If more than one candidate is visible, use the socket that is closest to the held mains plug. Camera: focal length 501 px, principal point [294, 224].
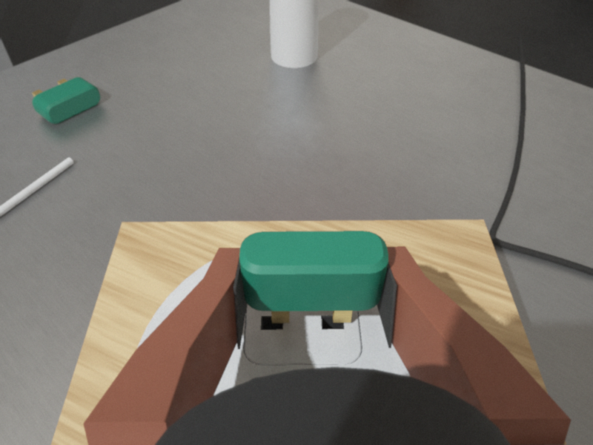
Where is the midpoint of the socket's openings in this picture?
[302, 322]

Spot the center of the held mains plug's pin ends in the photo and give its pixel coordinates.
[311, 318]

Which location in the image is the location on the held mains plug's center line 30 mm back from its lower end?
[313, 267]

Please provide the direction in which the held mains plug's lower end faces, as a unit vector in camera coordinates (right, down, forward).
[0.00, 0.69, 0.73]

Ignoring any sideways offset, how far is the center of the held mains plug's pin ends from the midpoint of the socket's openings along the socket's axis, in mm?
1.1 mm

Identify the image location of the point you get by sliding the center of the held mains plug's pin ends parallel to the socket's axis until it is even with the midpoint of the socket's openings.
[311, 320]

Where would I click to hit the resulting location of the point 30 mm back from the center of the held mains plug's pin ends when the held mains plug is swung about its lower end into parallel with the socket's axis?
[313, 267]

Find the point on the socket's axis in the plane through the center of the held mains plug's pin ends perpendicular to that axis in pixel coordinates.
[302, 320]

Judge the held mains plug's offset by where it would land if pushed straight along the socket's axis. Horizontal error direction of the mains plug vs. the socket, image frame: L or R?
R

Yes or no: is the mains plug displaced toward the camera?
No

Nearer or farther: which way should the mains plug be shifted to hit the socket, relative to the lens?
Nearer

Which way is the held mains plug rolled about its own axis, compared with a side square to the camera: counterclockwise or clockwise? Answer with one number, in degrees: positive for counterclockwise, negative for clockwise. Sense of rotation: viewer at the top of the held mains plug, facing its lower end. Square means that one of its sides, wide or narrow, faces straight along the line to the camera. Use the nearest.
4
